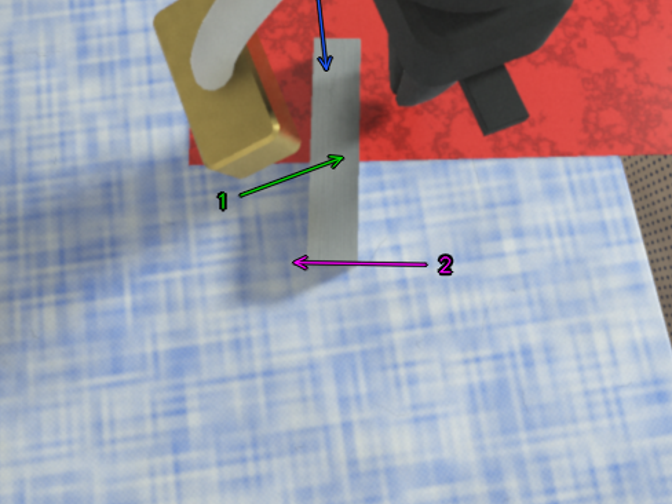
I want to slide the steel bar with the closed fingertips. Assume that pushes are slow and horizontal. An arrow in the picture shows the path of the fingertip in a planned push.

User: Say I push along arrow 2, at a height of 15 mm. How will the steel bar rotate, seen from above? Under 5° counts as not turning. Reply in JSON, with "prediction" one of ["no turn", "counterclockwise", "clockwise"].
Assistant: {"prediction": "clockwise"}
